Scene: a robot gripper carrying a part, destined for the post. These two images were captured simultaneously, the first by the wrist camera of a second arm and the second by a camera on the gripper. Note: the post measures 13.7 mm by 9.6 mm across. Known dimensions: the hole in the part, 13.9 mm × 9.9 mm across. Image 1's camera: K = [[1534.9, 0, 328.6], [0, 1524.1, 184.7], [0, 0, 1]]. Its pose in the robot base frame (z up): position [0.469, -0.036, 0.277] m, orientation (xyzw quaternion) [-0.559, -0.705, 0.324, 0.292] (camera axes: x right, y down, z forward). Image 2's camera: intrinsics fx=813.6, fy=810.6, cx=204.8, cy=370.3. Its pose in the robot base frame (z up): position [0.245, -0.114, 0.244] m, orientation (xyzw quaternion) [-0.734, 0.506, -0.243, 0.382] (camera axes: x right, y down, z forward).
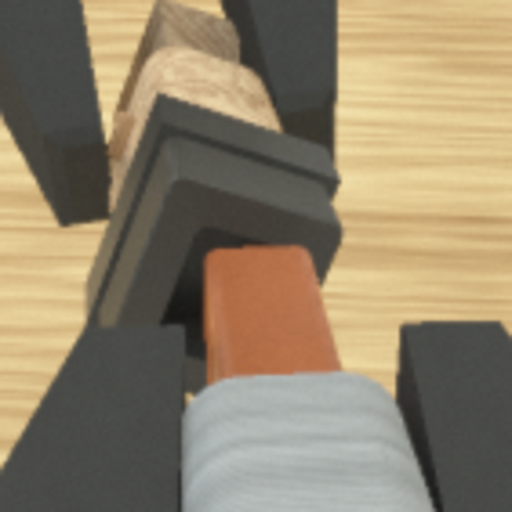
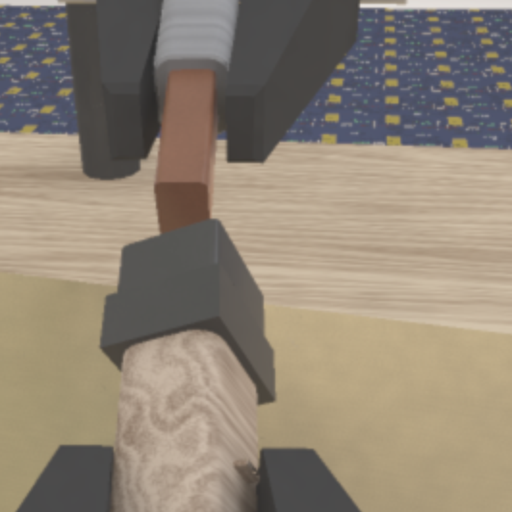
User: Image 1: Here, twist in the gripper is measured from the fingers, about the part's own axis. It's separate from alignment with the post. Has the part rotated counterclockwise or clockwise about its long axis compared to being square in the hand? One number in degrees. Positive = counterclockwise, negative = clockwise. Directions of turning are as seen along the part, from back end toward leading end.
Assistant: 28

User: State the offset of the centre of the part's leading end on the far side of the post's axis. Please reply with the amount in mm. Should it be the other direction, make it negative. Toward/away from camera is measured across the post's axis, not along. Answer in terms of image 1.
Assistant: 3

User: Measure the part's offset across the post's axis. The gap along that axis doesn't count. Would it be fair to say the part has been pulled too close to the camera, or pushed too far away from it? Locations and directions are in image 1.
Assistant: pushed

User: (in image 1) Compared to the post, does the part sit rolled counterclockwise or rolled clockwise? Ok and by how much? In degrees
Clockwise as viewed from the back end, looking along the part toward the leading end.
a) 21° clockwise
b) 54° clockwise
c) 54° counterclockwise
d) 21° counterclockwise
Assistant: d

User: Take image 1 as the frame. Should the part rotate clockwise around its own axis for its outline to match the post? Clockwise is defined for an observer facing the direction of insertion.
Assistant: Yes

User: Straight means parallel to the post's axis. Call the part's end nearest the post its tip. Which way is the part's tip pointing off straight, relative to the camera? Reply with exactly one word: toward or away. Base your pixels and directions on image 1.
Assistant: away

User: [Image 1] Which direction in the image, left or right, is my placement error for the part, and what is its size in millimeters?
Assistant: Left, 3 mm

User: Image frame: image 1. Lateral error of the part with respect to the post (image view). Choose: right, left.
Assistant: Left

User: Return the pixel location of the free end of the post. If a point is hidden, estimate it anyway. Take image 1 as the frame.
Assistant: (258, 317)

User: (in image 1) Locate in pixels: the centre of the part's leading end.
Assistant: (222, 299)

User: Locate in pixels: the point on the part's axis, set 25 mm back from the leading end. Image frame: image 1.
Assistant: (203, 208)

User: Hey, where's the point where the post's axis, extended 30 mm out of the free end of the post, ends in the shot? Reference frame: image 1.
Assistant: (239, 208)

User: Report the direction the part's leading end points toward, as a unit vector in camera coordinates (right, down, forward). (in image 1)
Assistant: [0.15, 0.35, -0.93]

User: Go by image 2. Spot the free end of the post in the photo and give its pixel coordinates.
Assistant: (182, 210)

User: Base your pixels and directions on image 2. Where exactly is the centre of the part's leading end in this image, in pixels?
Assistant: (195, 273)

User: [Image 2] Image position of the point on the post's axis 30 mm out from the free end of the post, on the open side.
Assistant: (170, 344)

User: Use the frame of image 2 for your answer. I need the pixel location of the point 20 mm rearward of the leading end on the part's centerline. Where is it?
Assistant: (191, 364)

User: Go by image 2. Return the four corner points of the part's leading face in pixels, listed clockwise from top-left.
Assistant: (118, 245), (217, 215), (265, 298), (175, 322)

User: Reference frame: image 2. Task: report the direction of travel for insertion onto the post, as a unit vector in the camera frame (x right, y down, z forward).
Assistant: [0.05, -0.83, 0.56]

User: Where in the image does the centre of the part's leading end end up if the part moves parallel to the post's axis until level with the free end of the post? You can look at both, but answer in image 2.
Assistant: (199, 223)

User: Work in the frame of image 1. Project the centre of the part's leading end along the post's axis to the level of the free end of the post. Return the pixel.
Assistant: (228, 350)
